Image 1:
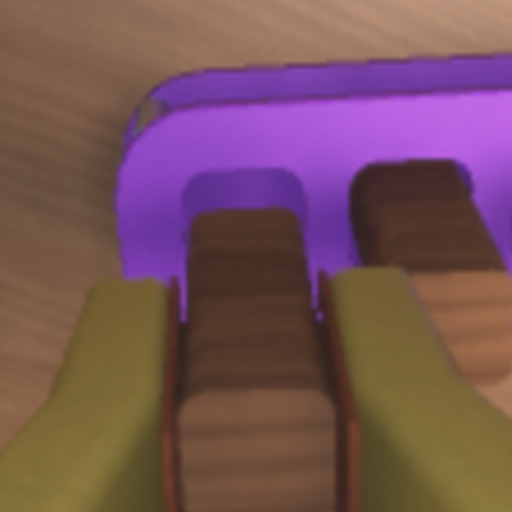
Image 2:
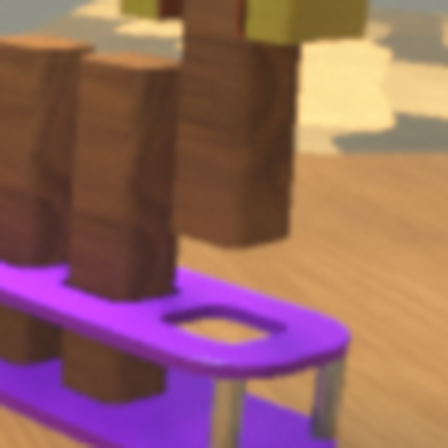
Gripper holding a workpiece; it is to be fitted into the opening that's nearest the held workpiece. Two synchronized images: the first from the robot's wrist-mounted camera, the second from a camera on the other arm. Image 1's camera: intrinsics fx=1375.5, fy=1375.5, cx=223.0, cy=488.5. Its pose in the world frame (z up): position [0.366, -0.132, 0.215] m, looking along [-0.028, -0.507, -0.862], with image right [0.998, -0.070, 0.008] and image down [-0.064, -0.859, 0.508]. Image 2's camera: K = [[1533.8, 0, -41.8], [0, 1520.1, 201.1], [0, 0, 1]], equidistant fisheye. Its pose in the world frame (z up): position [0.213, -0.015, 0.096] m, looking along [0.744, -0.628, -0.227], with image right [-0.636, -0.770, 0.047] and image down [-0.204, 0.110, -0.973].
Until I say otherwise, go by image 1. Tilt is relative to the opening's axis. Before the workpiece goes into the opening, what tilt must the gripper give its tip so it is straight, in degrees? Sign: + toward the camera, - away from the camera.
+2.1°
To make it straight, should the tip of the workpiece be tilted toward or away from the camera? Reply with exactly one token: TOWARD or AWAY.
TOWARD
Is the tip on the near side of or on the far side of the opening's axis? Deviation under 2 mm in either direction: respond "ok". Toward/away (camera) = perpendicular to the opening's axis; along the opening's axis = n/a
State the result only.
ok
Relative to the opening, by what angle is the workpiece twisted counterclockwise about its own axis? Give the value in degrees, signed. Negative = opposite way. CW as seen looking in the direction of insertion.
-0.4
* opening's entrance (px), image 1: (244, 228)
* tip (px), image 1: (246, 262)
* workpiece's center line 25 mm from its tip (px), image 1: (250, 331)
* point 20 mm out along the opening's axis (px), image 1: (247, 279)
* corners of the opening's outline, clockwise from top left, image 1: (179, 171), (304, 165), (306, 282), (187, 288)
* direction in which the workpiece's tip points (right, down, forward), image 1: [0.00, -0.48, 0.88]
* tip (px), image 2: (230, 234)
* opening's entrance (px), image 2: (223, 322)
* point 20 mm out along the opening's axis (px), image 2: (235, 204)
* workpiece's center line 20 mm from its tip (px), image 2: (238, 113)
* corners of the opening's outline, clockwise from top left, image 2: (147, 317), (220, 301), (299, 328), (228, 346)
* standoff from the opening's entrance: 15 mm
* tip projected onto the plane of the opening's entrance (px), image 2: (222, 323)
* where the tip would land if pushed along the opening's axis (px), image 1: (244, 224)
